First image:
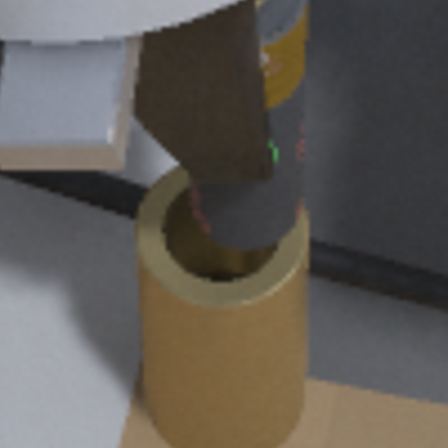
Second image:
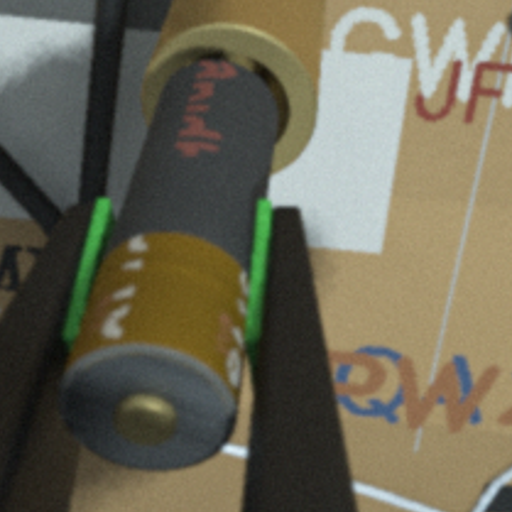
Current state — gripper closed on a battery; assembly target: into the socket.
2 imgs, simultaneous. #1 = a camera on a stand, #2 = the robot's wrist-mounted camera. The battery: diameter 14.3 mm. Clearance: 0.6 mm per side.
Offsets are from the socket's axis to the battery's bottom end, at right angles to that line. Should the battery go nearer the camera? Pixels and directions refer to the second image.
No
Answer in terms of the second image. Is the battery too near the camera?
Yes
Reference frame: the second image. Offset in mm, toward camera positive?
3.1 mm
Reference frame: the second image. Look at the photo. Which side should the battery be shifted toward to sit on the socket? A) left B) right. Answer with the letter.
B
